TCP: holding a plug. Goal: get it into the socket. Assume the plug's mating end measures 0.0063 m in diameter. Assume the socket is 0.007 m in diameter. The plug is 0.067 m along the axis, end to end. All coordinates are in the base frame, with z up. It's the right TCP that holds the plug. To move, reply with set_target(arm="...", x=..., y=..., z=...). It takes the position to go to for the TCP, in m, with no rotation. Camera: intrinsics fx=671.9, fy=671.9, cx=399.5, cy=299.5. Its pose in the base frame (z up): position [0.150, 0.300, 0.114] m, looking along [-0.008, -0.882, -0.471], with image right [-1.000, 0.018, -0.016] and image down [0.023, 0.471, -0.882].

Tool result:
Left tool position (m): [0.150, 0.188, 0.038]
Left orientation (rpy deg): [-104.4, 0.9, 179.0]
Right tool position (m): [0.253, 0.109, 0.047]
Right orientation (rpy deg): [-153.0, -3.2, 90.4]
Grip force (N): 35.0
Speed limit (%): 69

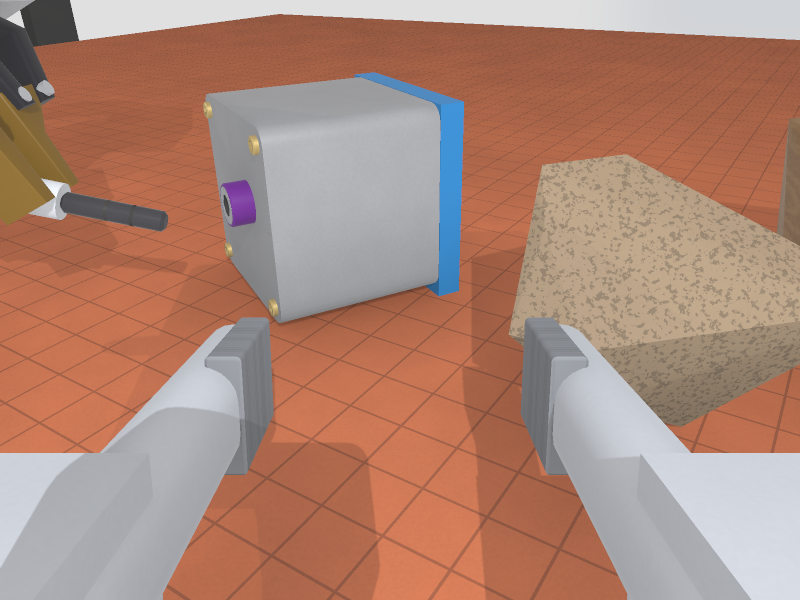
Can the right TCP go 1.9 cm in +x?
set_target(arm="right", x=0.272, y=0.109, z=0.047)
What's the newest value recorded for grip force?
35.0 N
